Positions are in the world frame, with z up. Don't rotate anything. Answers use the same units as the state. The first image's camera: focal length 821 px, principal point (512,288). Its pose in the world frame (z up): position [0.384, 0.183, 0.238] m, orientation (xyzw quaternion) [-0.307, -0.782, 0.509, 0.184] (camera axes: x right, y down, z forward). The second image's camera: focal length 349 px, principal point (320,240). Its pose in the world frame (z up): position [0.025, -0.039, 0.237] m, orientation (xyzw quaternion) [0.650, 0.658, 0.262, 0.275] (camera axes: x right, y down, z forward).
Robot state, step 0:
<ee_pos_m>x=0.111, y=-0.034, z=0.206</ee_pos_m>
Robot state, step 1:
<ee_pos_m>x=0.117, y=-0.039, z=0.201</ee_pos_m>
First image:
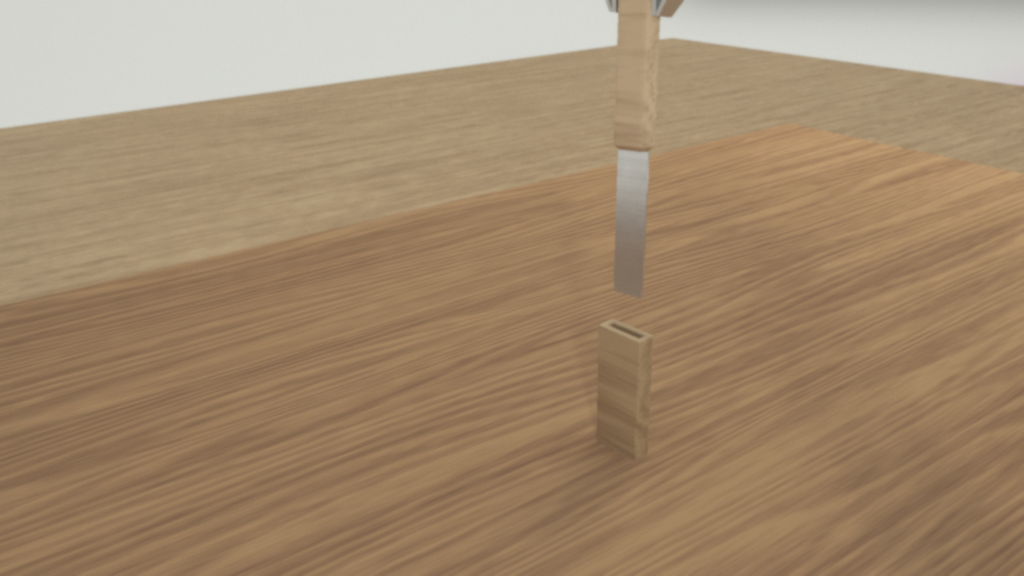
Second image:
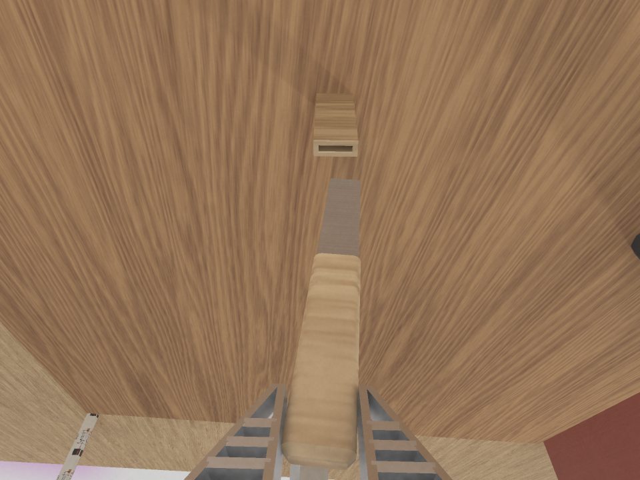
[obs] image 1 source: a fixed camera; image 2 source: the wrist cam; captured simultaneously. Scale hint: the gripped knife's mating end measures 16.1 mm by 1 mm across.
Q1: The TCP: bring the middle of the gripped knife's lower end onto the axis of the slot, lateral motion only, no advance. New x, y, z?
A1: x=0.112, y=-0.044, z=0.201

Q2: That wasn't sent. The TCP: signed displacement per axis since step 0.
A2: x=0.006, y=-0.005, z=-0.005

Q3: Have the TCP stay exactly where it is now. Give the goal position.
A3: x=0.117, y=-0.039, z=0.201
